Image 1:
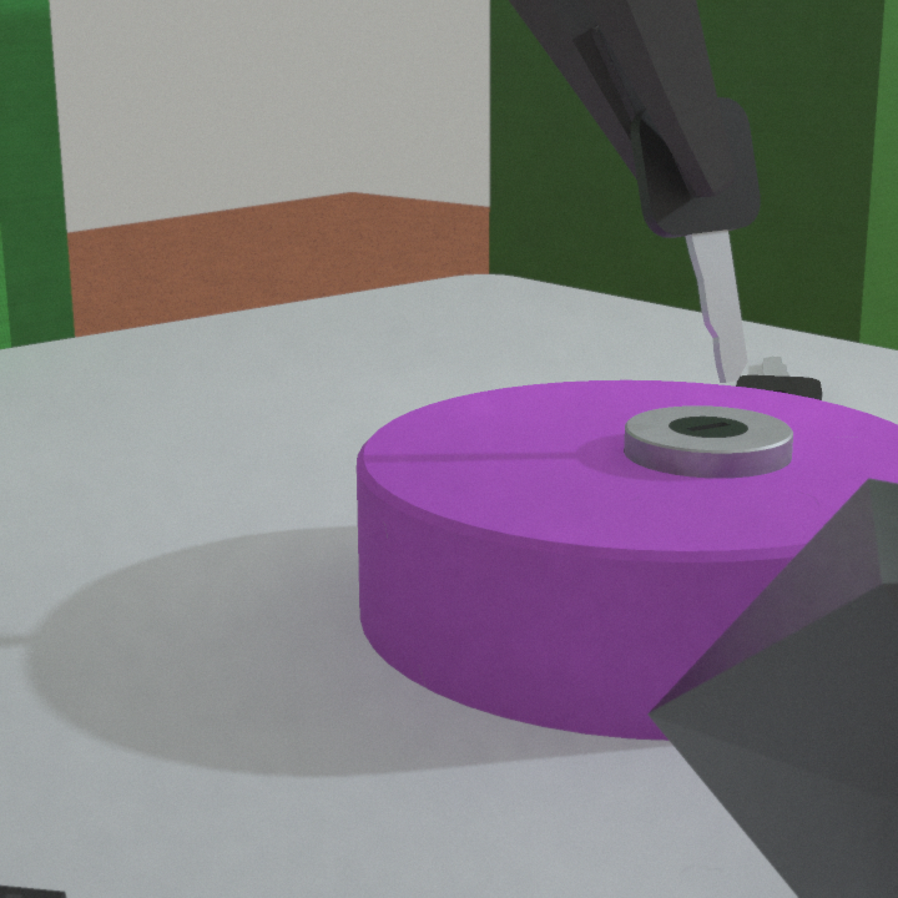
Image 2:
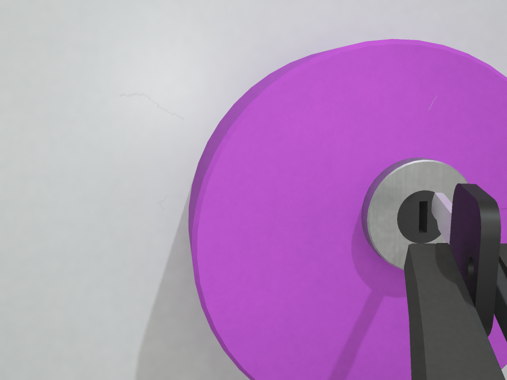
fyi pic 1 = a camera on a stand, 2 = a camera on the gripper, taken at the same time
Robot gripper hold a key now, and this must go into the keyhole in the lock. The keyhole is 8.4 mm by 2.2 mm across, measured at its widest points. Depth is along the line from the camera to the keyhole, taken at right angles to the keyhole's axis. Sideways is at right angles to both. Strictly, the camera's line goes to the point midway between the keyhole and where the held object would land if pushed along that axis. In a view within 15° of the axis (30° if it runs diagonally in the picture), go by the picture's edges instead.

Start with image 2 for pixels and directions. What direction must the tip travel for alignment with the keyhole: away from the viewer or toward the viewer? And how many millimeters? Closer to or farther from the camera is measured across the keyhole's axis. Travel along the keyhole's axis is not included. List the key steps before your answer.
Image 2: tip at x=435, y=206, keyhole at x=423, y=217
Image 1: tip at x=728, y=381, keyhole at x=708, y=426
Let g be the gap along the axis, d the offset away from image 2's camera, and s the offset downward in image 2
s ≈ -3.7 mm
In image 2 it looks 1.4 mm out along the axis: 0.47 g + 0.88 d + 0.02 s = 1.4
In image 1 it looks 8.2 mm out along the axis: 0.96 g - 0.27 d - 0.05 s = 8.2
Solving: g = 7.7 mm, d = -2.4 mm
=> away, 2.4 mm
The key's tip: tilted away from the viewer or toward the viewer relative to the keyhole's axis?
away
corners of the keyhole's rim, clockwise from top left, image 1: x=685, y=428, x=723, y=422, x=730, y=425, x=693, y=431
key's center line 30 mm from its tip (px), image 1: x=703, y=215
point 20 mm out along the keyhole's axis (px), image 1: x=713, y=317
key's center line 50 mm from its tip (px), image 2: x=486, y=278
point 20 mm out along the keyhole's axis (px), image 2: x=461, y=236
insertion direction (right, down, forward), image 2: [-0.14, -0.17, 0.97]
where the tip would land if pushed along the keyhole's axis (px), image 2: x=422, y=200
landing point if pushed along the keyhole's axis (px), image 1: x=726, y=423
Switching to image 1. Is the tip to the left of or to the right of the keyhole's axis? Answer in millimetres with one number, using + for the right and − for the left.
3.2
